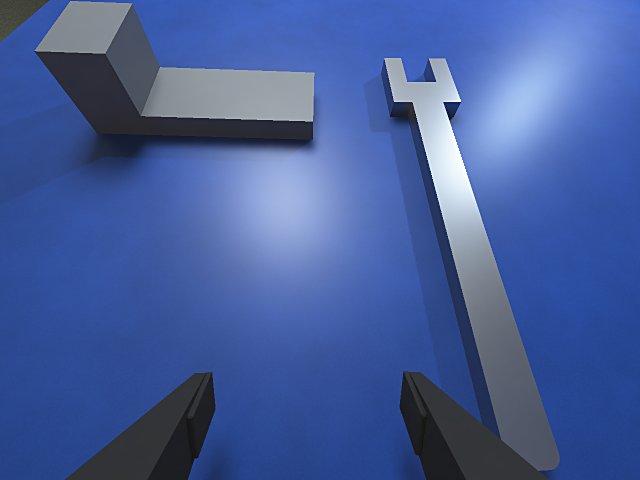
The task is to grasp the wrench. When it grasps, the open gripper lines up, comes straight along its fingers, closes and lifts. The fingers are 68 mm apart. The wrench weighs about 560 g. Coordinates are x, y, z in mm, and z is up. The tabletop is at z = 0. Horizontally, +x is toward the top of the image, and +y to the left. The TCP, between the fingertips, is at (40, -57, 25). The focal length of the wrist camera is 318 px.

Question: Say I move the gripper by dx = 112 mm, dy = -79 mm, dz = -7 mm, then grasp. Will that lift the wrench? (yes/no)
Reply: no

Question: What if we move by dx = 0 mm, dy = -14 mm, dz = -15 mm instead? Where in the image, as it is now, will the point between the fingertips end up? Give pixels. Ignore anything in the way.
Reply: (343, 391)

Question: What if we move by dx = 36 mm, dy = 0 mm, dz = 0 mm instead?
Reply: (310, 293)
